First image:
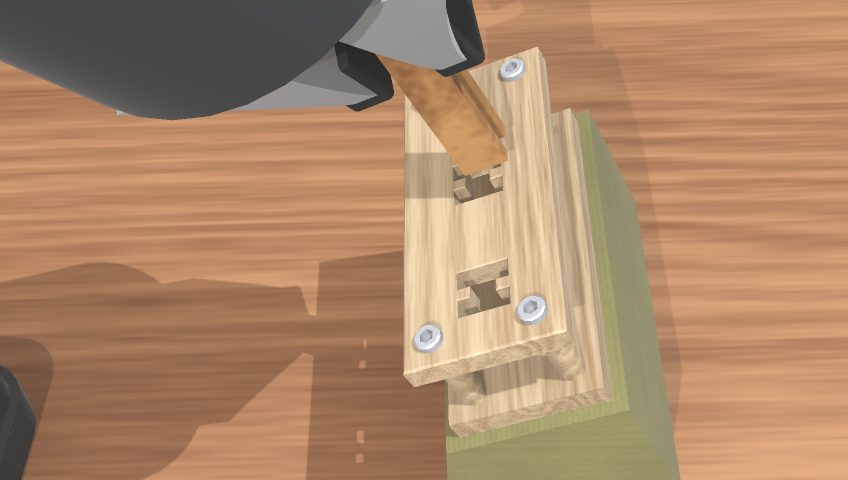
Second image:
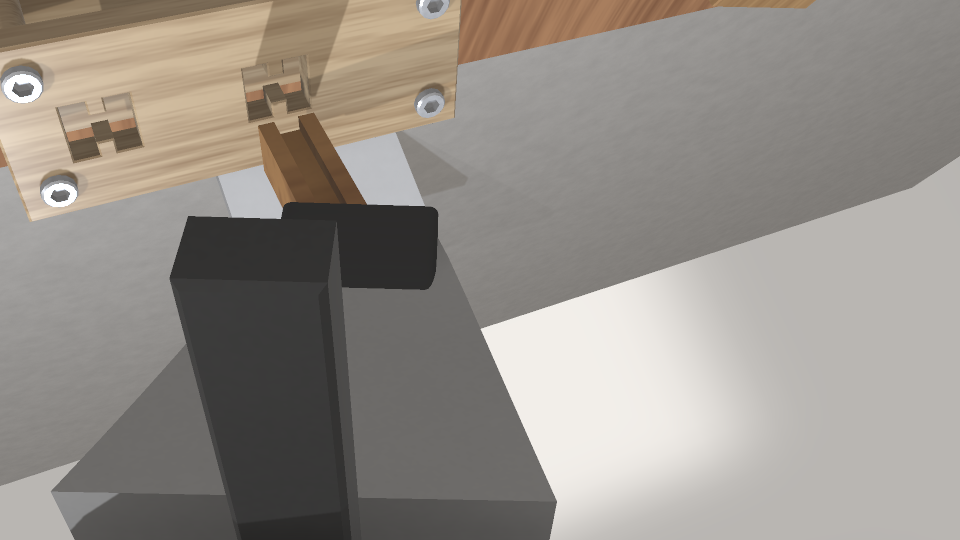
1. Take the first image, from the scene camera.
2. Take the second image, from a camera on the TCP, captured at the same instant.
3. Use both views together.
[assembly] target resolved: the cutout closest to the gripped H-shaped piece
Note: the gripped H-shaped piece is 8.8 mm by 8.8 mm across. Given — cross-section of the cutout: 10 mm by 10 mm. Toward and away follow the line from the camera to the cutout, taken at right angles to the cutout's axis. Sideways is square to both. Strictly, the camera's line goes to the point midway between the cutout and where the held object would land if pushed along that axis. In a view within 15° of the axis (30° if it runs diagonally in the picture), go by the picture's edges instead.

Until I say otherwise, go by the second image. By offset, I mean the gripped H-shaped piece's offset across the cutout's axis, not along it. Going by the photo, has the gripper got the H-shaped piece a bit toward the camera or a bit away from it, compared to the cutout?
A bit away from the camera, 4.3 mm.

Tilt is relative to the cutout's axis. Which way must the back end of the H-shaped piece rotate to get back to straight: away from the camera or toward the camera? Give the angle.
Away from the camera, 2°

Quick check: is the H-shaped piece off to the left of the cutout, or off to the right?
It's off to the left.

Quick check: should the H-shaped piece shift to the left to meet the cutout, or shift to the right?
It should shift to the right.
